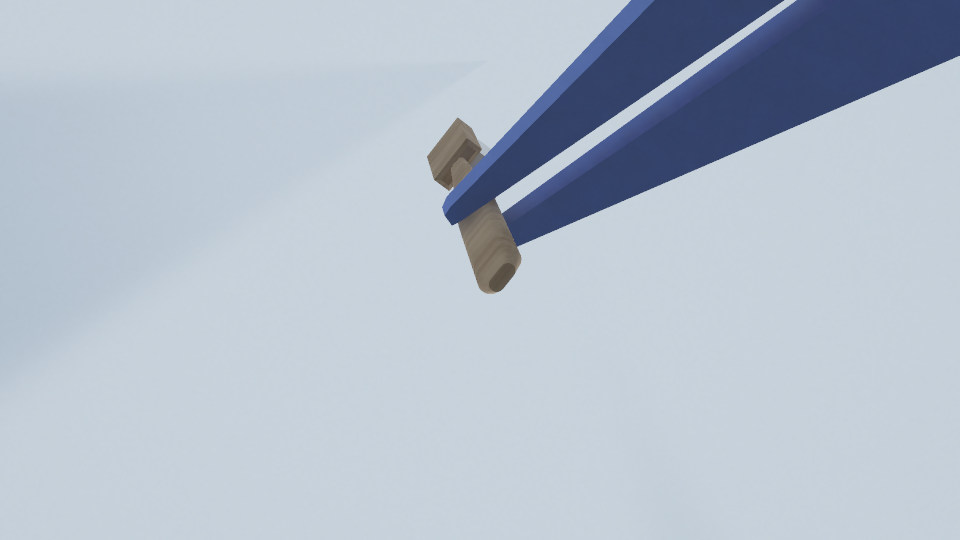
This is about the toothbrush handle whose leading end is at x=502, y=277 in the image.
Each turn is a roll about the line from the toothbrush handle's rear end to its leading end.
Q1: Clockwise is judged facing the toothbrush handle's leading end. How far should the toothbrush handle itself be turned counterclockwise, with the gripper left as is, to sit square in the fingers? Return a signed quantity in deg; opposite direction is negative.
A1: -16.9

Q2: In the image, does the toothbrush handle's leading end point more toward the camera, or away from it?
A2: Toward

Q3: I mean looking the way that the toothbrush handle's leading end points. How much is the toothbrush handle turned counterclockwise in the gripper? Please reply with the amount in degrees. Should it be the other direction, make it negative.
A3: -16.9
